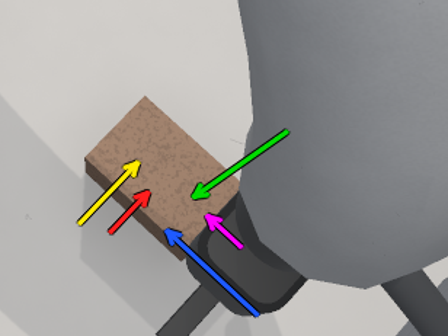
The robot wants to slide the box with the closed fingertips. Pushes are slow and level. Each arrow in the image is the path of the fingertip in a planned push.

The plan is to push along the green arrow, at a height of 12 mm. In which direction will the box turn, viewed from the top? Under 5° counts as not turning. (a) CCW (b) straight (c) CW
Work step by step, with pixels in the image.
The push goes from (286, 132) to (194, 196).
In the image, it goes mostly left.
The center of mass is at (163, 180).
The push's line passes below the center of mass.
Pushing left, below the center of mass, turns it clockwise.
Answer: c
